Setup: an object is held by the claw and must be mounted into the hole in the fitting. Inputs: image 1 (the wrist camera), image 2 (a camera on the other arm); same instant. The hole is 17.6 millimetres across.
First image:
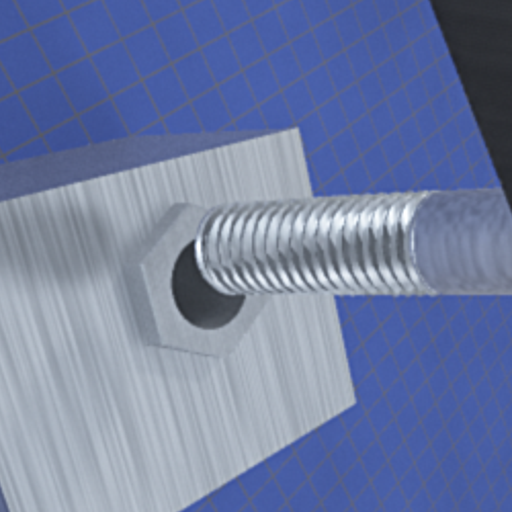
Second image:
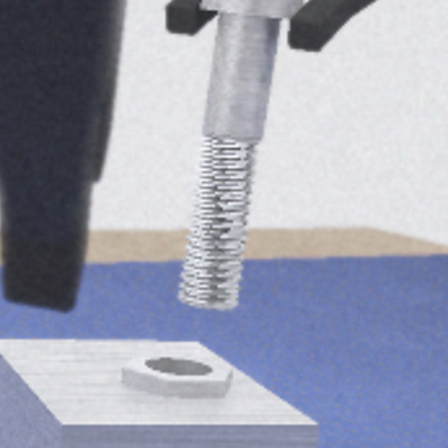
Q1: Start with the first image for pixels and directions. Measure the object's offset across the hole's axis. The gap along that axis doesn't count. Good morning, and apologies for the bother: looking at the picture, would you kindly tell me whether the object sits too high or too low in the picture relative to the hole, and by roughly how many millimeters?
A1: Too high, by 6 mm
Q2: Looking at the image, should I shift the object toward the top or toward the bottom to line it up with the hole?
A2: Shift it toward the bottom of the image.
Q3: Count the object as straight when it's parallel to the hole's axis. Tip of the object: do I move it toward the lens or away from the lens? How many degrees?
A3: Away from the lens, 2°
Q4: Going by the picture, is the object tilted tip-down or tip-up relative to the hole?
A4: tip-down
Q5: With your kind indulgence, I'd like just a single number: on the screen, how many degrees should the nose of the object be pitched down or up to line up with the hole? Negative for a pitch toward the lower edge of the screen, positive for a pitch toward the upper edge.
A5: +2°
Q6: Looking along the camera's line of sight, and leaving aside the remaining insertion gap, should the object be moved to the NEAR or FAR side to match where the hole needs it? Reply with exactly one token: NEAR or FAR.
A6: FAR
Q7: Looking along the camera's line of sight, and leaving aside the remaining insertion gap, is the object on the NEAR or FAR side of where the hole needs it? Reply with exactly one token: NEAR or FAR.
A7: NEAR
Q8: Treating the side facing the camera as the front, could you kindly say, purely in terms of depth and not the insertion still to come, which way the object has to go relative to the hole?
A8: Toward the back
